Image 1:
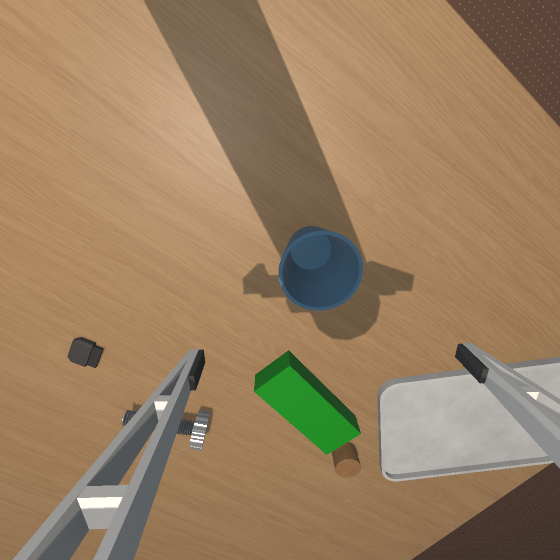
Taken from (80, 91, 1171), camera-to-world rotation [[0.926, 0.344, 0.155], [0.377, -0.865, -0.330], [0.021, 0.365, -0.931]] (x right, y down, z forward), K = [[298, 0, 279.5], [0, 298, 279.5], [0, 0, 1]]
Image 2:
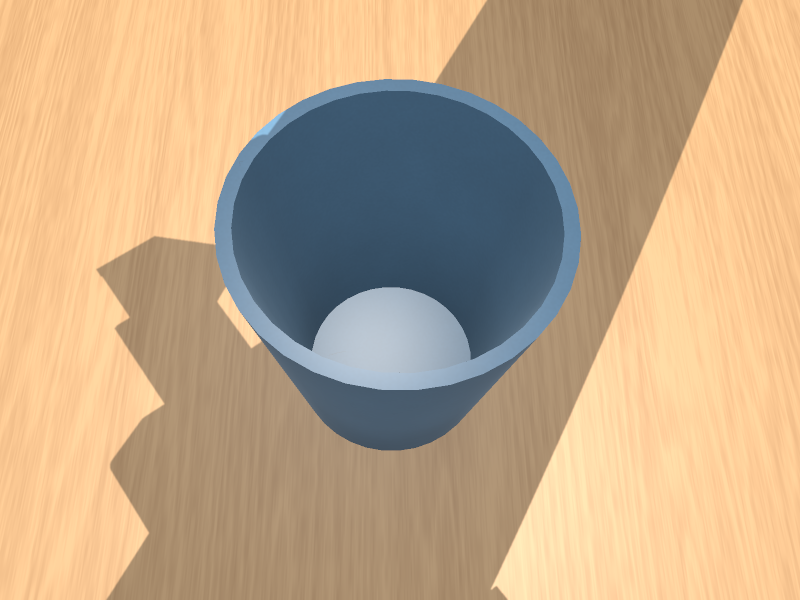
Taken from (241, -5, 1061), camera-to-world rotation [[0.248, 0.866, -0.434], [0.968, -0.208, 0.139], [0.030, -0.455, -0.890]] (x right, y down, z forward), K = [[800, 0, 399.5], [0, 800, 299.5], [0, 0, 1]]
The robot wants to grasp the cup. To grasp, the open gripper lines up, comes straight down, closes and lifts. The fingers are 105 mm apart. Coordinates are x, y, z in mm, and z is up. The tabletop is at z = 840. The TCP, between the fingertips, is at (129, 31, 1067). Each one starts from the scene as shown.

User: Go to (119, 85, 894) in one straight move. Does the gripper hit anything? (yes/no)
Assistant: no

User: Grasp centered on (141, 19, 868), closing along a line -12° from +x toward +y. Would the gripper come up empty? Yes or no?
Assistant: No

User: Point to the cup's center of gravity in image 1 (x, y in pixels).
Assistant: (314, 258)
